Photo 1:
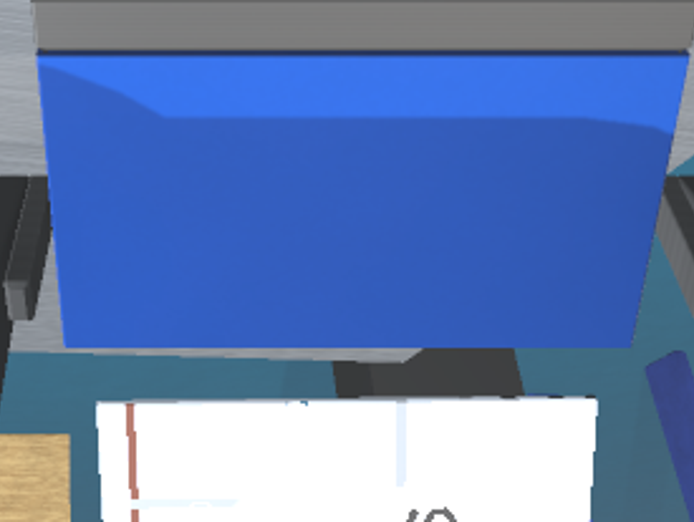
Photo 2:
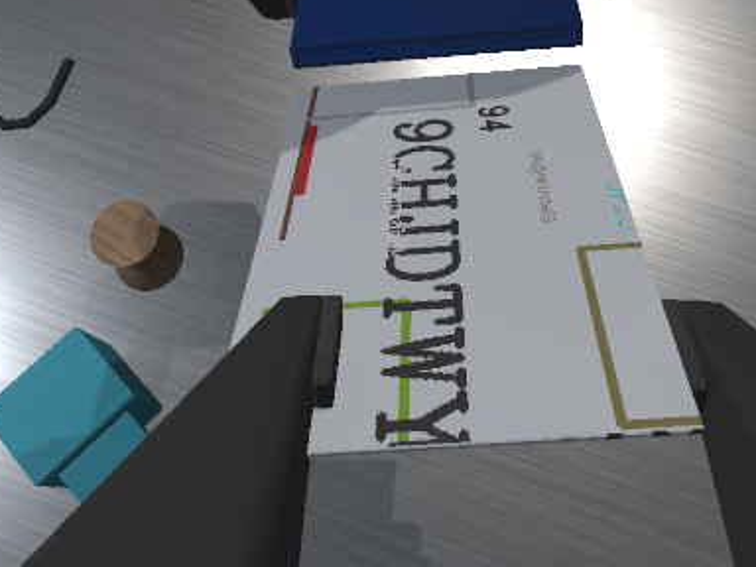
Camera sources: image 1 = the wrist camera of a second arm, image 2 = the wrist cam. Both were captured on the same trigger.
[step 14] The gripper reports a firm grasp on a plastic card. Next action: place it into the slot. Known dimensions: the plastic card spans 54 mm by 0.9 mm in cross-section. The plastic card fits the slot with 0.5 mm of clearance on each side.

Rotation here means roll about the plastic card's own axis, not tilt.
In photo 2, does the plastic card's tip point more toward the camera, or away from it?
away

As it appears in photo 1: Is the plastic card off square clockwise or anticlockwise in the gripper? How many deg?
6 deg clockwise

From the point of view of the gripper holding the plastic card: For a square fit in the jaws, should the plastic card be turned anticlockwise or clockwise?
clockwise

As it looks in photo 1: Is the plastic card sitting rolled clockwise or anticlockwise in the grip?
clockwise

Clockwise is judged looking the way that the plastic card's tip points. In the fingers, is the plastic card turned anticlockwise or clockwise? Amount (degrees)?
6 deg anticlockwise
